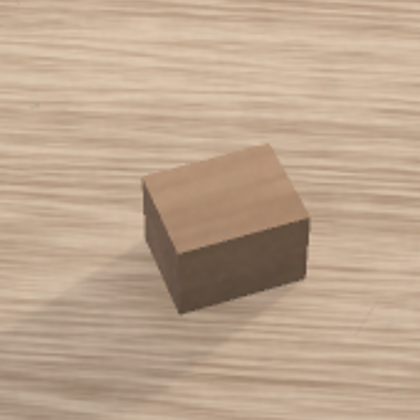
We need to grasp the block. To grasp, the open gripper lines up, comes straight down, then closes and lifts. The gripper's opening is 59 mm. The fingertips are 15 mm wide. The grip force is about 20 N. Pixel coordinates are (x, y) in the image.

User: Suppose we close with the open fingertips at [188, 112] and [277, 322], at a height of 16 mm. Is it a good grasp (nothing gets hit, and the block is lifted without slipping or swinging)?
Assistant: Yes.
